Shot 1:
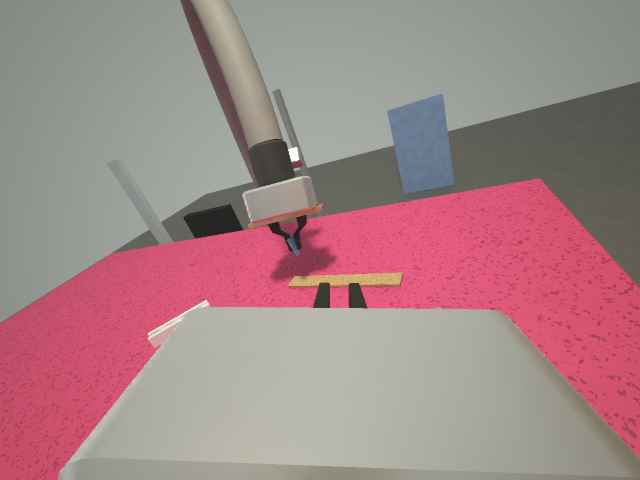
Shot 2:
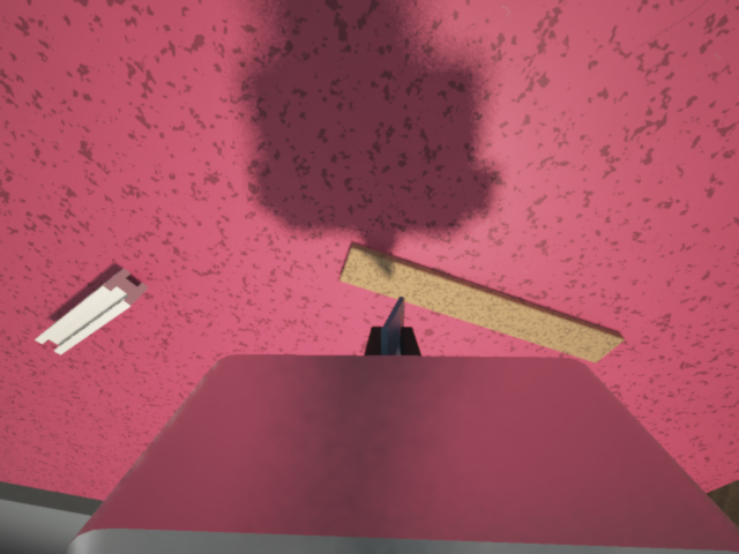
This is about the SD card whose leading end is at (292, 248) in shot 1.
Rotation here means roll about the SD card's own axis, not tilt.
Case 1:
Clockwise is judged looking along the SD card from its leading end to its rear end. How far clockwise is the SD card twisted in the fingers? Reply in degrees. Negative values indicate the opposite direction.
-15.9
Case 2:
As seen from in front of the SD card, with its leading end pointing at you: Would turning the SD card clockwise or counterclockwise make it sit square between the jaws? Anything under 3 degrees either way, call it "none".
Clockwise
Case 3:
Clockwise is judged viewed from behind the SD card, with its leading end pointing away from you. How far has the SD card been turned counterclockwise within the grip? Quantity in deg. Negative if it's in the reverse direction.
-15.9
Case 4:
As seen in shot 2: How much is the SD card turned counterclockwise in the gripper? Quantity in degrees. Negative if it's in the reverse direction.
-15.9
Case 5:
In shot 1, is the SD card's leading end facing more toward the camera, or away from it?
Toward
